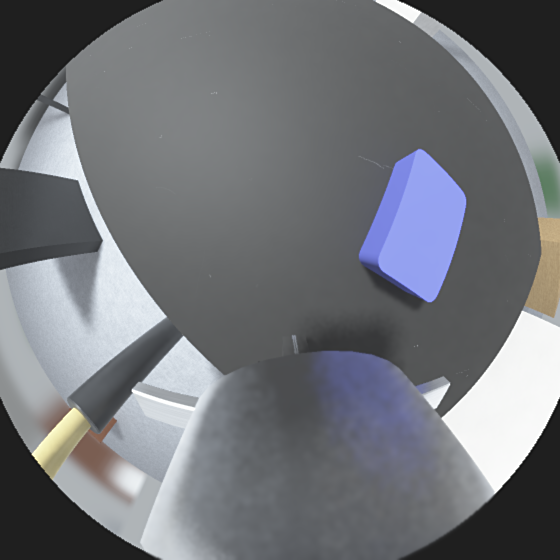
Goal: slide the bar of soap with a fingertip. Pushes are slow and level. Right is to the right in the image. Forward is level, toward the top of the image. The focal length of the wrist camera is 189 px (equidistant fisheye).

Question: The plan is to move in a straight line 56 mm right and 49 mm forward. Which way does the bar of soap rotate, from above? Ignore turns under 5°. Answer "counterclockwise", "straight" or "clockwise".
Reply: straight

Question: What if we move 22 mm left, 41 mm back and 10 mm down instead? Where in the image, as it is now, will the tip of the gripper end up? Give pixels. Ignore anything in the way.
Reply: [260, 383]

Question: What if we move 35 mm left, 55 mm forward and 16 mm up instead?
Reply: [215, 243]

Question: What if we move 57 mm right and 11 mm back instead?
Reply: [379, 350]

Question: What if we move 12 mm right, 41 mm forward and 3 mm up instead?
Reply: [320, 271]
